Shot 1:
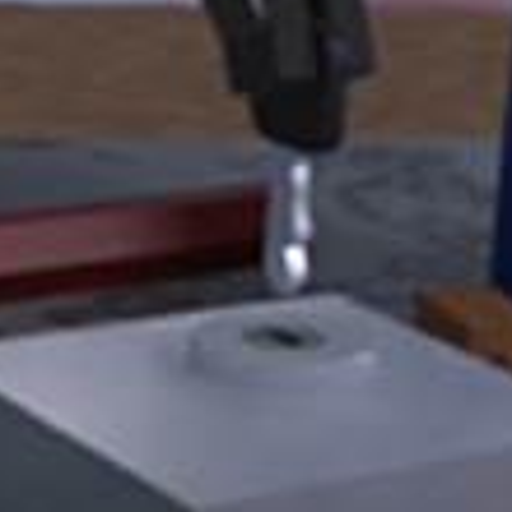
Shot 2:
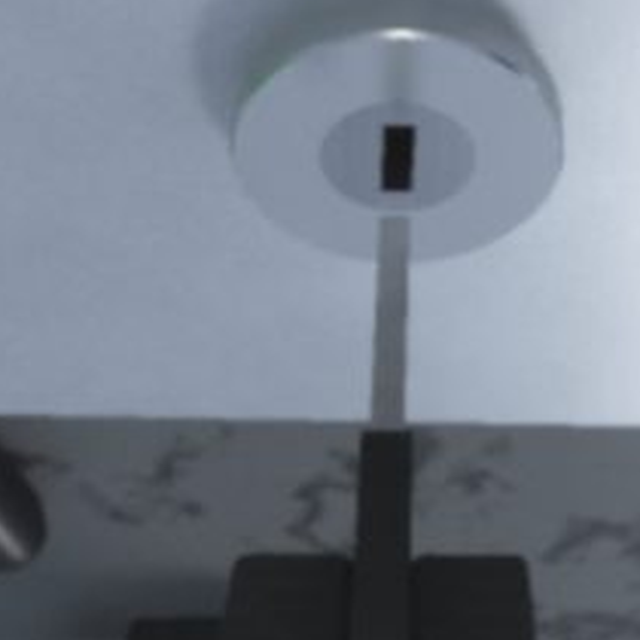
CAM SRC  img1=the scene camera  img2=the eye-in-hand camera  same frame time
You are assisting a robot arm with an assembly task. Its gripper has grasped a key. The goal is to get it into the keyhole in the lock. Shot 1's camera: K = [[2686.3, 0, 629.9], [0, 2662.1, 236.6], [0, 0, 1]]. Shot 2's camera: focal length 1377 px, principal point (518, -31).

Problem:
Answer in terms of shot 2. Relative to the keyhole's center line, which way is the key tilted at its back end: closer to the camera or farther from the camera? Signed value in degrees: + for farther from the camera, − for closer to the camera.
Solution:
0
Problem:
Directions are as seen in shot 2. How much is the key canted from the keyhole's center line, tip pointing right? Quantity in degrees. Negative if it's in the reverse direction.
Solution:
0
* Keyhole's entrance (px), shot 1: (283, 337)
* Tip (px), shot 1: (285, 290)
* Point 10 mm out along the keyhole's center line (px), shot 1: (286, 280)
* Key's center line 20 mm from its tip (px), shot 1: (292, 175)
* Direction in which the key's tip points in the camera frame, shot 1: [-0.09, 0.96, 0.26]
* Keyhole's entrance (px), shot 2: (397, 158)
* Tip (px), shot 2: (394, 226)
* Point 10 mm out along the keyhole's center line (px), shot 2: (394, 242)
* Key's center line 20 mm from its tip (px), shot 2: (387, 425)
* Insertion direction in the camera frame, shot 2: [-0.04, -0.63, 0.78]
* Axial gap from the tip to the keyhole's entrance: 8.3 mm
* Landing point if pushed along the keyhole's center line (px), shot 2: (397, 158)
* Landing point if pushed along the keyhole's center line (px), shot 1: (282, 337)
